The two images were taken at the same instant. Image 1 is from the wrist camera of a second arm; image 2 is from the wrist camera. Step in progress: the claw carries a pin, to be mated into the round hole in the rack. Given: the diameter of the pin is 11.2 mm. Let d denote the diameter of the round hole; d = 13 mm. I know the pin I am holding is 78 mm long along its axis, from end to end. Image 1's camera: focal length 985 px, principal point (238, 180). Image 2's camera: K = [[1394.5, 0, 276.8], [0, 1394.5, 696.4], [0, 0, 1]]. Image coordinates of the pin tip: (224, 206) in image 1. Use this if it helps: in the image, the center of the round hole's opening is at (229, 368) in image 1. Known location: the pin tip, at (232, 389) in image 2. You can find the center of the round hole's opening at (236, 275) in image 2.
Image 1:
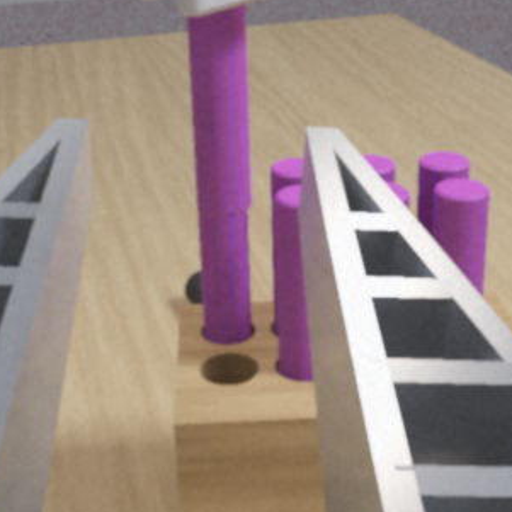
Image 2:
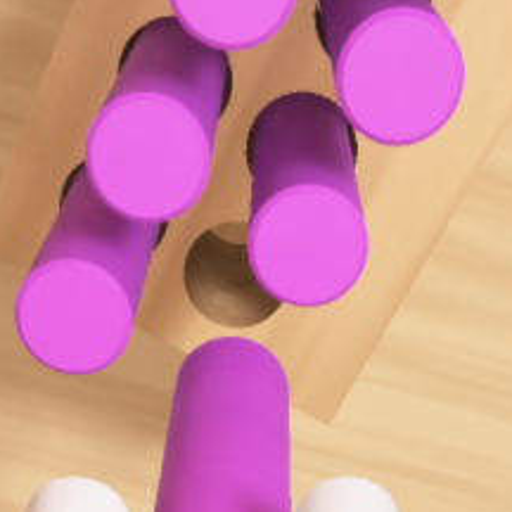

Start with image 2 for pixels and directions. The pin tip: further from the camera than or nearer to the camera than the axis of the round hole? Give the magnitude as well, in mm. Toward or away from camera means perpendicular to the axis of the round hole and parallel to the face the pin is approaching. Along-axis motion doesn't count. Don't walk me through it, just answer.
0.3 mm nearer

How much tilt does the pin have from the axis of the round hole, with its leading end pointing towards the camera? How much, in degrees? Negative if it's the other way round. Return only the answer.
0
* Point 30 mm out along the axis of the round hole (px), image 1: (223, 245)
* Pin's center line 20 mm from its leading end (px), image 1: (220, 113)
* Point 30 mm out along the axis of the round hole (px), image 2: (229, 361)
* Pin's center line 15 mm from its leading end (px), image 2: (227, 450)
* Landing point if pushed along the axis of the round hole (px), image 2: (240, 273)
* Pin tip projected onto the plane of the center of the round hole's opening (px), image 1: (231, 369)

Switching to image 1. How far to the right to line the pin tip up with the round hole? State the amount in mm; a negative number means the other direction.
-0.4
